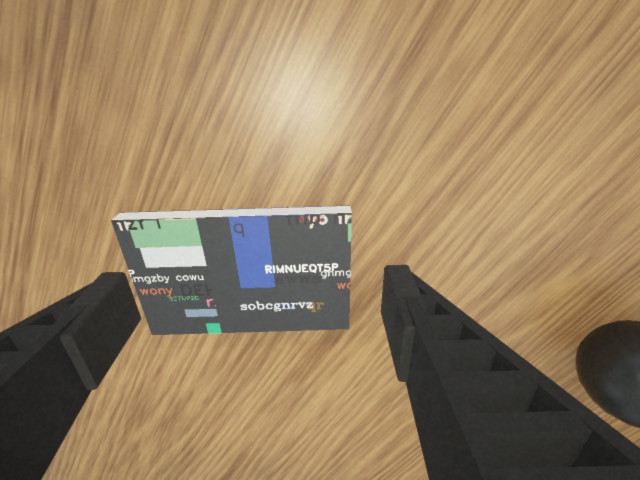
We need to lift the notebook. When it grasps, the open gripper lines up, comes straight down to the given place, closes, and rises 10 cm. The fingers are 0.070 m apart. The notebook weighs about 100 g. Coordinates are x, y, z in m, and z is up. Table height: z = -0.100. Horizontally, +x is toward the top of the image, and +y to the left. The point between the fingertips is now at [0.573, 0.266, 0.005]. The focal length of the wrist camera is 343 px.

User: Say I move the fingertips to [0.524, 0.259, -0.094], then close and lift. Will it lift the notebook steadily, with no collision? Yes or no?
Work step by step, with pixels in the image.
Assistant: Open fingertips: [241, 257] and [357, 254]
Their height above the table: 0.006 m
Way in: a finger hits the notebook at [236, 249].
Answer: No

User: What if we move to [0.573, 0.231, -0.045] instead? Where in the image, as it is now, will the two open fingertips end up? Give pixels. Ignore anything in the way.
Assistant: [275, 219] and [446, 215]

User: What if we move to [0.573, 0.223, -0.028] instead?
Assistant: [292, 238] and [482, 234]

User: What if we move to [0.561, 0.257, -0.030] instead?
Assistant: [206, 264] and [386, 259]

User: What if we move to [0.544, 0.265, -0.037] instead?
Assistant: [198, 287] and [360, 283]

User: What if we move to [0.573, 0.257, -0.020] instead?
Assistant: [192, 250] and [394, 245]
